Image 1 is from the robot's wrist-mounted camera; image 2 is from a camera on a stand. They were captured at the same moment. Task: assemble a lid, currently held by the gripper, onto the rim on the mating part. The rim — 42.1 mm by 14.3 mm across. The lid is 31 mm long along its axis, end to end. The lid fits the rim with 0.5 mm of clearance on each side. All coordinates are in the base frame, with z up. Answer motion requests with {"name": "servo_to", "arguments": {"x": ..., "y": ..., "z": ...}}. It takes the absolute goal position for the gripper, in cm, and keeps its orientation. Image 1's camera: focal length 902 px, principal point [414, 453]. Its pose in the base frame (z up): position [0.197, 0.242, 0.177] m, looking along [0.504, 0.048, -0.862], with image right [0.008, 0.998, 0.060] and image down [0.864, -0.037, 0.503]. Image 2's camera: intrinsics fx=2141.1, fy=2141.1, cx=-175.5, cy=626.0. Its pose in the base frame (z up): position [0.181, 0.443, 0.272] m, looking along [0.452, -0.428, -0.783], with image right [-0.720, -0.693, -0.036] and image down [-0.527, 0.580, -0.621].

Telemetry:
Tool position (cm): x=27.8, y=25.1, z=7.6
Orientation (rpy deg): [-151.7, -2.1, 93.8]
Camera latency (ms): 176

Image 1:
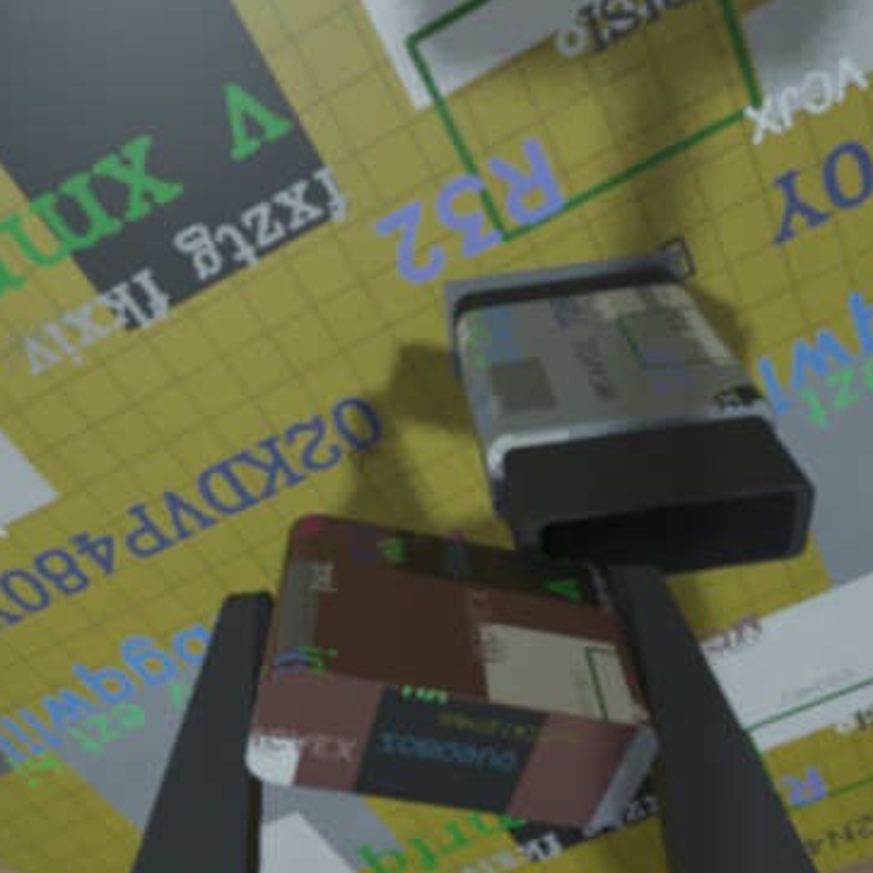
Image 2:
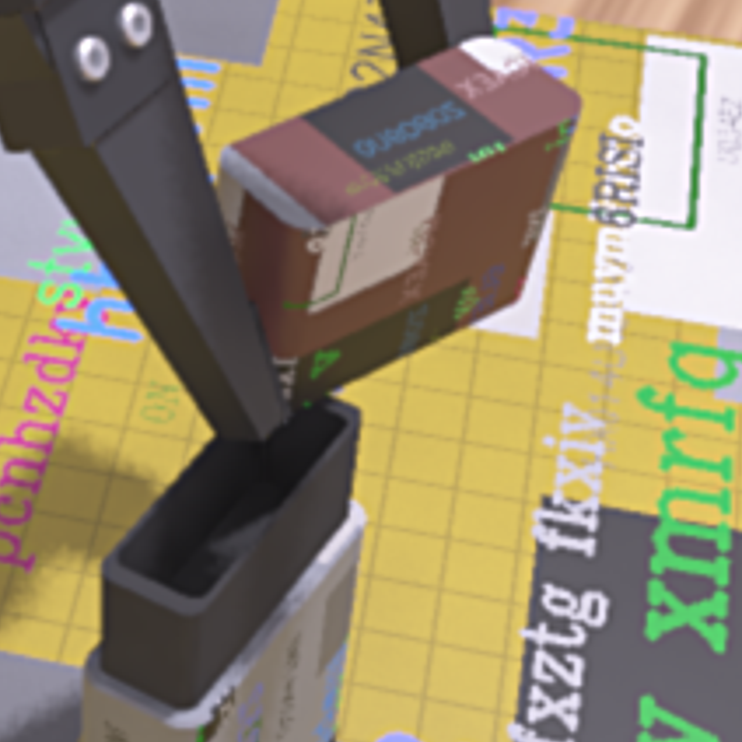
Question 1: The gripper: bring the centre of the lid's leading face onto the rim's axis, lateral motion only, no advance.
{"name": "servo_to", "arguments": {"x": 27.3, "y": 28.4, "z": 7.6}}

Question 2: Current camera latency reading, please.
176 ms
